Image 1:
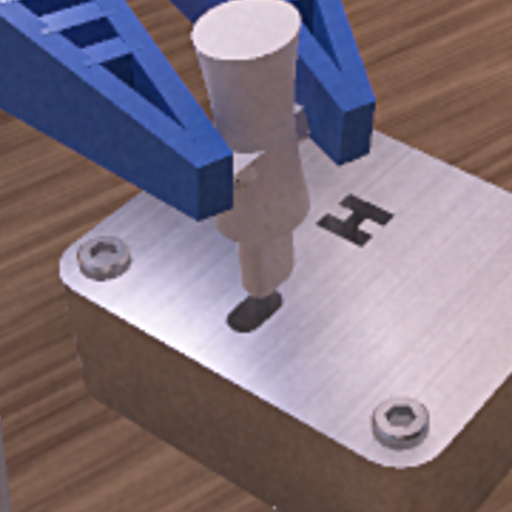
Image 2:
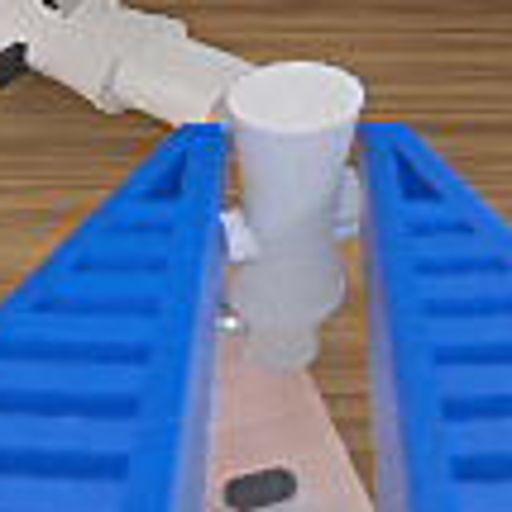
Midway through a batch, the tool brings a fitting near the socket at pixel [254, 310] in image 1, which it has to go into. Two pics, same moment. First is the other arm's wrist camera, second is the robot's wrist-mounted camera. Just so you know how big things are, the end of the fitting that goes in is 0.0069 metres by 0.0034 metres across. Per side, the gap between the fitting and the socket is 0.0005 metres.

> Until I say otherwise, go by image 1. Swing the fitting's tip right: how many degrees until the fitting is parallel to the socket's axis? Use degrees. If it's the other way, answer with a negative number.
-0.2
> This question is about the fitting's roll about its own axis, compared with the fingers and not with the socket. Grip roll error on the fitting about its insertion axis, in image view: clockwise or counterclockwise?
counterclockwise
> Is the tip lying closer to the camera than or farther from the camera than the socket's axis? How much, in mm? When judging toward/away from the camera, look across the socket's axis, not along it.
Closer, 7.4 mm
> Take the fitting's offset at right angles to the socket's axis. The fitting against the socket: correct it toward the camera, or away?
away
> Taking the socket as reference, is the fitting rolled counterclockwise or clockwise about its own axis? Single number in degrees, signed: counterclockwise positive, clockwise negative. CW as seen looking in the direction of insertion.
-0.3
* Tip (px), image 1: [269, 280]
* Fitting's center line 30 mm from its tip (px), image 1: [248, 50]
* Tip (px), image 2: [282, 361]
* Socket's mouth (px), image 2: [260, 489]
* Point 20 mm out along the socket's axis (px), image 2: [264, 366]
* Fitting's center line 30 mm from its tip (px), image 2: [294, 121]
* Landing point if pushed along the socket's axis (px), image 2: [278, 431]
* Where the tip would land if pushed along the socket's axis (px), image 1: [275, 355]
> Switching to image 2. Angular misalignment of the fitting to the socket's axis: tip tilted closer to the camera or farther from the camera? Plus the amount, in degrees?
Farther, 0.3°
